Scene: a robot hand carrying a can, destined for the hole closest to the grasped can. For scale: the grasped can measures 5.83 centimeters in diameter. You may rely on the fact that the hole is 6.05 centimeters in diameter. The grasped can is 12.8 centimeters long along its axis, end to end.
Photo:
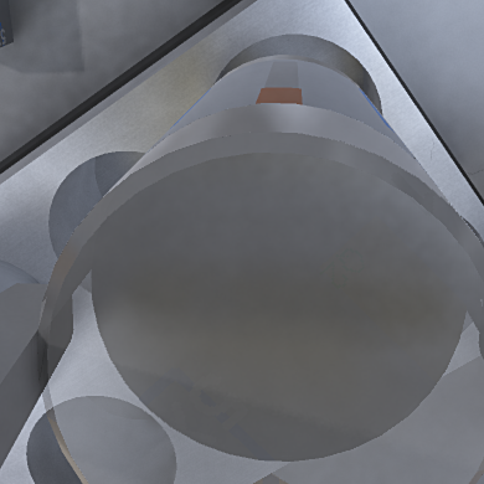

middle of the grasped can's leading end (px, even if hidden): (285, 151)
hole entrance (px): (293, 121)
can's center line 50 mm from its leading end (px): (282, 197)
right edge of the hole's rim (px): (382, 121)
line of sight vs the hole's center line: 15.4°
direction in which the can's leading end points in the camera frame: [0.05, -0.15, 0.99]
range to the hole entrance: 24.1 cm
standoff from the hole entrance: 3.3 cm
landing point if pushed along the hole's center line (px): (285, 122)
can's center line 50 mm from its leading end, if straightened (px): (284, 218)

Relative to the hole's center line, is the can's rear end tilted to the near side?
yes

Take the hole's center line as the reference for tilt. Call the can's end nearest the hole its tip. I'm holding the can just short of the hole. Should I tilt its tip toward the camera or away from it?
Toward the camera.

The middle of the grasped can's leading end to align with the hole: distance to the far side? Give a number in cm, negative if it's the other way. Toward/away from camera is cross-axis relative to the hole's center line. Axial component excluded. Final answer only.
0.0
